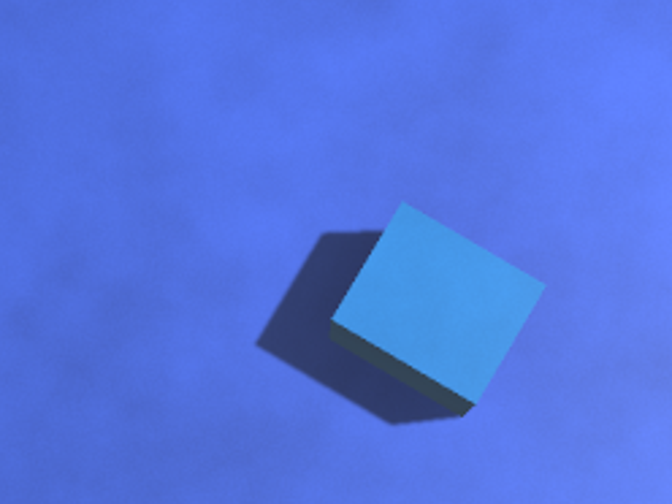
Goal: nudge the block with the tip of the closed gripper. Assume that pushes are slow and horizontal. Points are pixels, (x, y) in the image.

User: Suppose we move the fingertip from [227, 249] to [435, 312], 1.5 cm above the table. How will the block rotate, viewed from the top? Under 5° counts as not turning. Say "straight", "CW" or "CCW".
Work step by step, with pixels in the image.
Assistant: In the image, it goes mostly right.
The center of mass is at [433, 313].
The push's line passes through the center of mass.
Pushing right, through the center of mass, slides it with almost no turn.
Answer: straight
